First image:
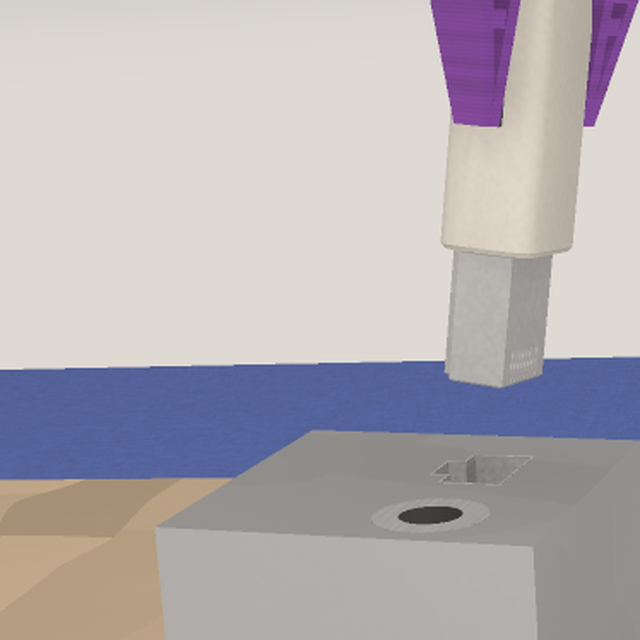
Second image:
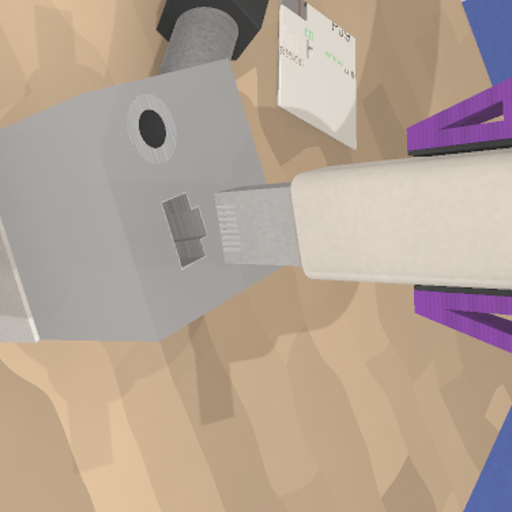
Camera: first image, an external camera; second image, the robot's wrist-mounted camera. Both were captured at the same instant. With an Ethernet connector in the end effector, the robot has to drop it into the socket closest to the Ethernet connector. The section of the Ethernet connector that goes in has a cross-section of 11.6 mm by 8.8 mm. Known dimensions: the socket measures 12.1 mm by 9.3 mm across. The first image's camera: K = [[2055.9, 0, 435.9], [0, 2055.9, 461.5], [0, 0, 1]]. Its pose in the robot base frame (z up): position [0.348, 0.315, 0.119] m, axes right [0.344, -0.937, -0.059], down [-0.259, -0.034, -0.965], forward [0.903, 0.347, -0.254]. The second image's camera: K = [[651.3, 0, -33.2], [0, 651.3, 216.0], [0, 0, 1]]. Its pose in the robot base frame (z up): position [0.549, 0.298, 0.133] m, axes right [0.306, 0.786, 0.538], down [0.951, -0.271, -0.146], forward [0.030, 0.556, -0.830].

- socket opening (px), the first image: [486, 469]
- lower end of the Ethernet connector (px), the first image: [496, 378]
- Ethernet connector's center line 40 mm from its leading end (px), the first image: [525, 25]
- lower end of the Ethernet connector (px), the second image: [231, 224]
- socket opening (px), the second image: [183, 229]
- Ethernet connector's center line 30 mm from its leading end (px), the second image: [432, 218]
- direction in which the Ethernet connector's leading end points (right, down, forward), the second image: [-0.47, 0.03, 0.88]
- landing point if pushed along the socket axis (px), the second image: [177, 232]
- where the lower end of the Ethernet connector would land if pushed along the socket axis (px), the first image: [501, 469]
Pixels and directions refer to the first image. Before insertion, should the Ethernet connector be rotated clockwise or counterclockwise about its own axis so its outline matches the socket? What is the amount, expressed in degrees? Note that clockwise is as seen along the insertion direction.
counterclockwise, 6°
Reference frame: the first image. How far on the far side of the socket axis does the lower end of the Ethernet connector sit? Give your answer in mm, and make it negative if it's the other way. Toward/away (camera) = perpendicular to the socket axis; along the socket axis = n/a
-1
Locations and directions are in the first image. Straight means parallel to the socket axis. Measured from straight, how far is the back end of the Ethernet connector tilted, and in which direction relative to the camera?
2°, away from the camera
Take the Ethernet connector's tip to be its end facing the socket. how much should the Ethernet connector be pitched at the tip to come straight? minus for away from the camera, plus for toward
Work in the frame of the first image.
-2°
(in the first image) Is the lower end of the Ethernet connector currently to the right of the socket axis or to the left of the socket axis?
right
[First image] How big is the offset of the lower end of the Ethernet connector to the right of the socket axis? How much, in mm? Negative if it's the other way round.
2
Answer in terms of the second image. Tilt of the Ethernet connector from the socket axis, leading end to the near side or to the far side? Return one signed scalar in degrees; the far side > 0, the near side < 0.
5
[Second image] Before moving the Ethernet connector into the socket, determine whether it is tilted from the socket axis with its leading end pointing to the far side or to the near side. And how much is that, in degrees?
far side, 5°
